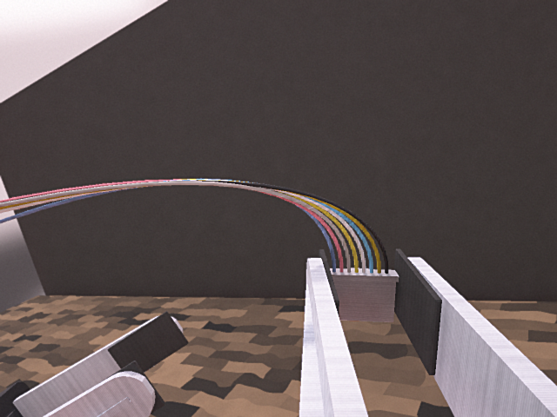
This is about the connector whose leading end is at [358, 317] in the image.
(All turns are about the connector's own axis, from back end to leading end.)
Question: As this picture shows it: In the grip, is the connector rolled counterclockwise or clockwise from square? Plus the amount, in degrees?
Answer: 5.0 deg clockwise
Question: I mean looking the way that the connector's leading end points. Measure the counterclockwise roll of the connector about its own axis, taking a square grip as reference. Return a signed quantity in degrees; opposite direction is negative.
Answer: -5.0
